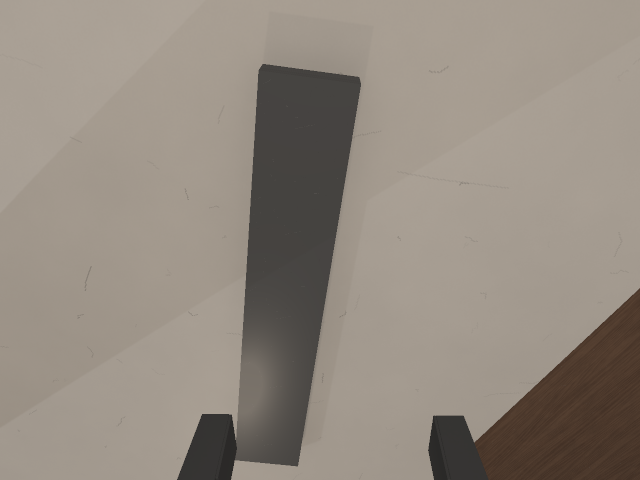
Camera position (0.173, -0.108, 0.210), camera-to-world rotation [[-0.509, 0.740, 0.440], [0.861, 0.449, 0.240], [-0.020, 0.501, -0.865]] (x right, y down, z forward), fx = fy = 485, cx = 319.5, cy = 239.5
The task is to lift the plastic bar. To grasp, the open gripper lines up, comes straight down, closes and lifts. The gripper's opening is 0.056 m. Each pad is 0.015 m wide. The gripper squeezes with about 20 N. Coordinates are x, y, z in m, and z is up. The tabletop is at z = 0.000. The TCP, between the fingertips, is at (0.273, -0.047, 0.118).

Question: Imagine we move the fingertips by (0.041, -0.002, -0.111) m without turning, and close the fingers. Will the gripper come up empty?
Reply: No.

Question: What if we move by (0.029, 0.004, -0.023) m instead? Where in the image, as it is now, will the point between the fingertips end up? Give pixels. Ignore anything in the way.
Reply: (299, 428)

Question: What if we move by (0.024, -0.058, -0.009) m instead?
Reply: (120, 382)
